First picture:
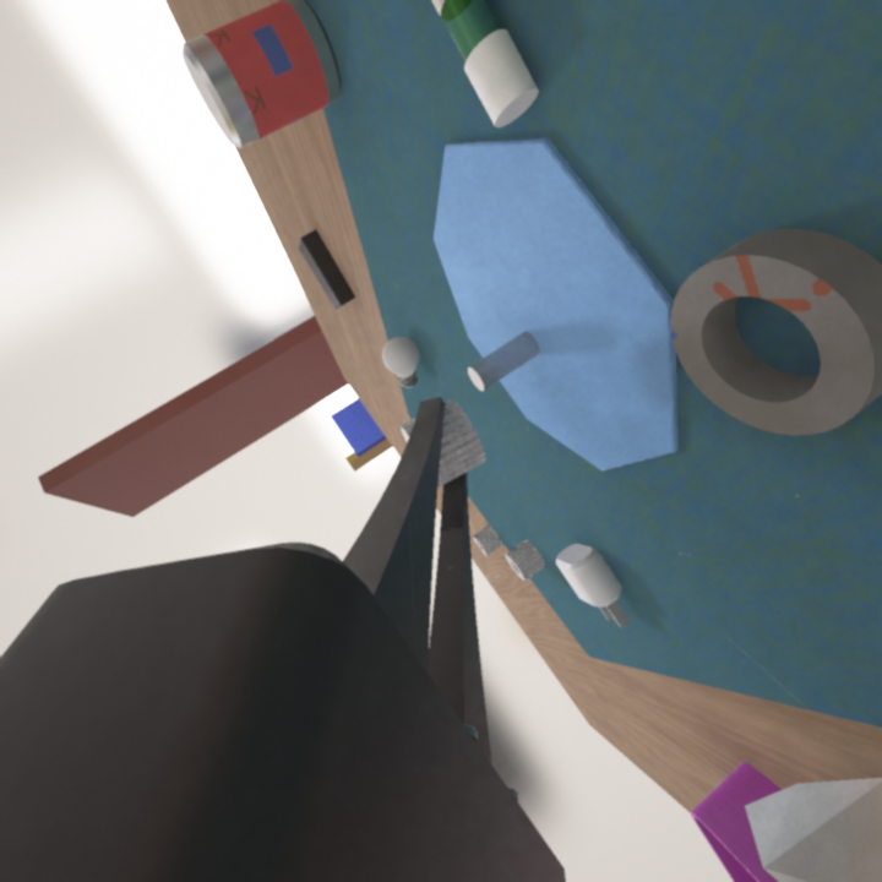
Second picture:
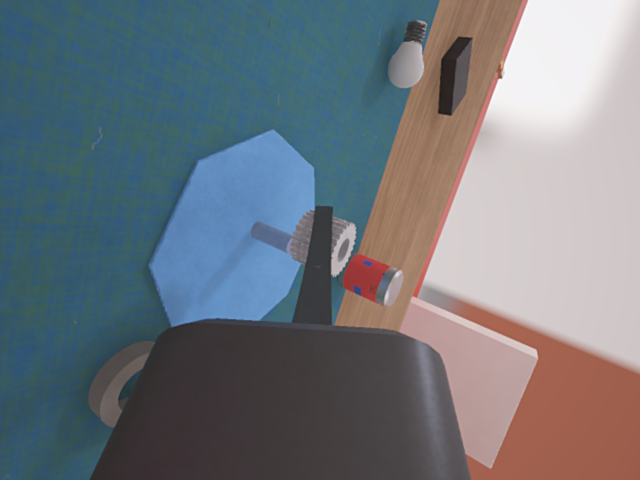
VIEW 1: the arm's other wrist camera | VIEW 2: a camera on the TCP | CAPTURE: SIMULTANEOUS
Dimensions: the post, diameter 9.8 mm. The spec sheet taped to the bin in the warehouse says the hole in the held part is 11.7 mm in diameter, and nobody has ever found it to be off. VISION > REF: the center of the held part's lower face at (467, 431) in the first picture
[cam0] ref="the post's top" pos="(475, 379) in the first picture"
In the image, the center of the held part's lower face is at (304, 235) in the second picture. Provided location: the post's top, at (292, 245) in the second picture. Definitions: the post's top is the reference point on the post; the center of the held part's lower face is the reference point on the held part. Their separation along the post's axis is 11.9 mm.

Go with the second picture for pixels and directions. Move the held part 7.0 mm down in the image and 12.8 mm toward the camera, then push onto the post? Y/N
No. That move goes the wrong way. Swing the held part's tail end 6° toward the camera, pivoting on its leading end. Move the held part 7.0 mm down in the image and 12.8 mm away from the camera. Then push it straight on.
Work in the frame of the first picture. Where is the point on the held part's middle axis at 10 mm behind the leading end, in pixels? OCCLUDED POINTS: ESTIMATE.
(443, 443)
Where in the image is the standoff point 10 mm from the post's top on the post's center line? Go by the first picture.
(452, 394)
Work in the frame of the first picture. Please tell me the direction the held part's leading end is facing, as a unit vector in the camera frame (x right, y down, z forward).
[0.87, -0.47, 0.15]
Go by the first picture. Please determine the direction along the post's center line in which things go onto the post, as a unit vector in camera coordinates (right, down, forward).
[0.82, -0.55, 0.17]
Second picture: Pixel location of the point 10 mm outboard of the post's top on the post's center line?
(308, 252)
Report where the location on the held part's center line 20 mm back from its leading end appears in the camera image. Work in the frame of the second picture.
(342, 249)
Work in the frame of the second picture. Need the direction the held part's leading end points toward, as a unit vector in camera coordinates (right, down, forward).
[-0.86, -0.34, 0.37]
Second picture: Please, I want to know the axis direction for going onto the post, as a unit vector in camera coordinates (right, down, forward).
[-0.82, -0.33, 0.47]
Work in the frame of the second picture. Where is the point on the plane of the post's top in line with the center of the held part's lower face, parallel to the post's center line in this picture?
(285, 227)
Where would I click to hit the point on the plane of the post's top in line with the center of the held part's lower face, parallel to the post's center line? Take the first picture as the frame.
(493, 413)
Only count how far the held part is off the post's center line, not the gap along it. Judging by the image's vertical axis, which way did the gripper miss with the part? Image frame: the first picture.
Down
